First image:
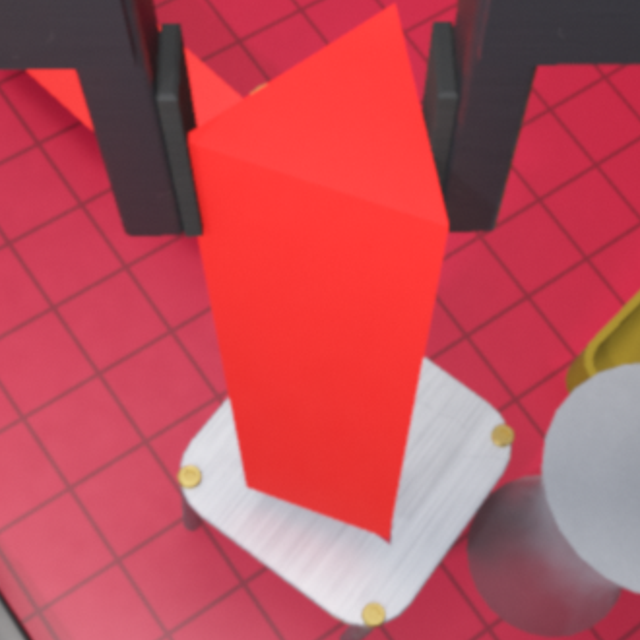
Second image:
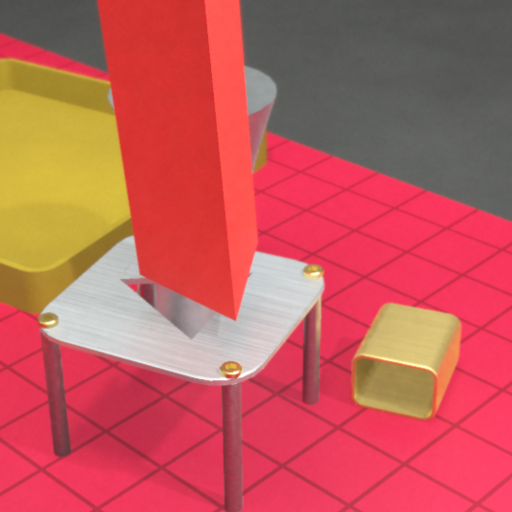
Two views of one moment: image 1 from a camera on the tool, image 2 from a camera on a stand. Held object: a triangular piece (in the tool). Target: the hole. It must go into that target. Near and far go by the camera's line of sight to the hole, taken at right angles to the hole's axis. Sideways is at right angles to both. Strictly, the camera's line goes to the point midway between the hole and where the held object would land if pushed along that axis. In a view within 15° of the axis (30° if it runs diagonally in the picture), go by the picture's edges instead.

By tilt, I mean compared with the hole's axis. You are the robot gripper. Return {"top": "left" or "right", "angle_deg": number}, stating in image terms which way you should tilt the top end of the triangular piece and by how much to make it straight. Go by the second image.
{"top": "right", "angle_deg": 4}

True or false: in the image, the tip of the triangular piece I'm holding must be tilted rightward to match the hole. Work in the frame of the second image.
False

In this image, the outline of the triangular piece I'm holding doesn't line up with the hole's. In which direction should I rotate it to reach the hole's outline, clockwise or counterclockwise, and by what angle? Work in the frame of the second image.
Clockwise, 15°.

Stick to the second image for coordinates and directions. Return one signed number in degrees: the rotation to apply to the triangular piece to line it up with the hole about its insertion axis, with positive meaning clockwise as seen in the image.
15

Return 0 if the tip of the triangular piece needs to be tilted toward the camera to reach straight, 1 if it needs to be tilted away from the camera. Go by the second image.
0

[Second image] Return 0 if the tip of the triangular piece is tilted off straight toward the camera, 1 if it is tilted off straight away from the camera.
1

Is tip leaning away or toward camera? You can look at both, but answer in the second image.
away

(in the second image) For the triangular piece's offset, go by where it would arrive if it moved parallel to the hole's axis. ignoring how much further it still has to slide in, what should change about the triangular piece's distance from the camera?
make it farther

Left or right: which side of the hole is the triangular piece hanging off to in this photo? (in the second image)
right

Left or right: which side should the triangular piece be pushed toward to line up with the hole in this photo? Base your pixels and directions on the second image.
left
